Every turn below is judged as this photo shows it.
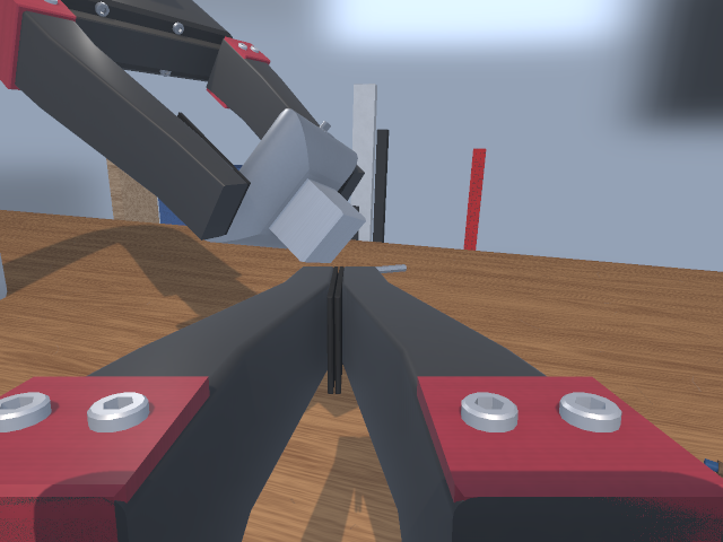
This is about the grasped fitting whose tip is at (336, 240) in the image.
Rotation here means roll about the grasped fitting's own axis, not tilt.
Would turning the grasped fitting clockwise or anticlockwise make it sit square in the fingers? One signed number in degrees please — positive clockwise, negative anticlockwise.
-18
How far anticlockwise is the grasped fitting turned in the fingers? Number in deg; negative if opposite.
-18
